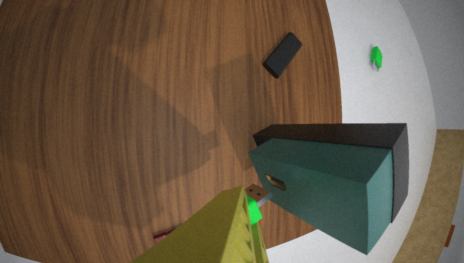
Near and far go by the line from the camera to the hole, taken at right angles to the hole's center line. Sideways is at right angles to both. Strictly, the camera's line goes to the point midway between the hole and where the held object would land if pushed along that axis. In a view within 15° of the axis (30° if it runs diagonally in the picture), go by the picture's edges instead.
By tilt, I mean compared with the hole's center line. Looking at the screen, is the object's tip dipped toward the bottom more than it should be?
No

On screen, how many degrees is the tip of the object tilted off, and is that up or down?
3°, up

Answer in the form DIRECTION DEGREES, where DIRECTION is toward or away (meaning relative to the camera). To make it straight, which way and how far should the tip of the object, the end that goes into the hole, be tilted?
toward 5
